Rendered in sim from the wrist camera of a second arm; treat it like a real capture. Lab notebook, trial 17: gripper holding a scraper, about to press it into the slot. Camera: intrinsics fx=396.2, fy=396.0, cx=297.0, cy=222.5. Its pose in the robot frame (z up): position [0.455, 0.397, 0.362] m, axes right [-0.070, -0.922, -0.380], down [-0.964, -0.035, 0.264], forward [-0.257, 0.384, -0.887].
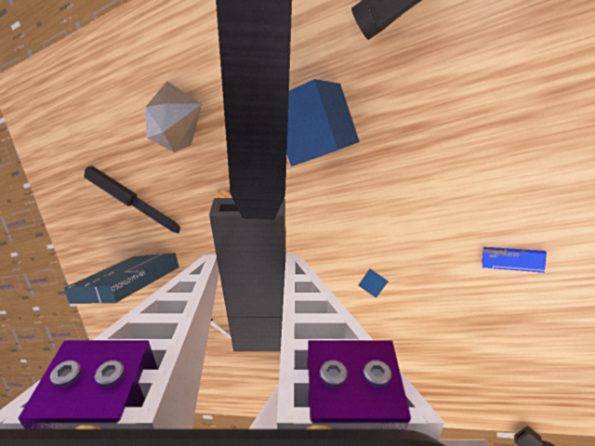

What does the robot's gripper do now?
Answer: Swing the scraper's tail end 3° left, pivoting on its tip. Move the scraper 2.5 mm left and 8.6 mm farther from the camera. Then push it straight in.
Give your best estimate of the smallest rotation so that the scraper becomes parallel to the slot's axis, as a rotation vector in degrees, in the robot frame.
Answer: [-1, 0, 3]
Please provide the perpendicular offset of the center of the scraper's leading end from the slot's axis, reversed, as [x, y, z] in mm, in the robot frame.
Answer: [3.6, 6.0, -5.6]
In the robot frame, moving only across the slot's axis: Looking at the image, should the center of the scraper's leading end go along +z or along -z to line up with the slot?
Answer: -z
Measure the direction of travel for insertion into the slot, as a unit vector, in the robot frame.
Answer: [-0.91, 0.22, -0.36]
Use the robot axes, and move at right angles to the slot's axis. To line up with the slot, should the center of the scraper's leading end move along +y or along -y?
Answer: +y
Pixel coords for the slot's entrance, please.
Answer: (247, 205)
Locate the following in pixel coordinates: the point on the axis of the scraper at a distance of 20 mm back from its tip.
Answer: (257, 150)
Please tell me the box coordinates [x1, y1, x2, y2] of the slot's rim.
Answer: [218, 201, 276, 209]
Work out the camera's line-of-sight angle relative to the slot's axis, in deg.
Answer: 54
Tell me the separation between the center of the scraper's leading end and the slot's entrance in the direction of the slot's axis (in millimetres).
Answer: 1.9
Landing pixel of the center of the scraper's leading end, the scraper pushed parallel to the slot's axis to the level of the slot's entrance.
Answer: (258, 224)
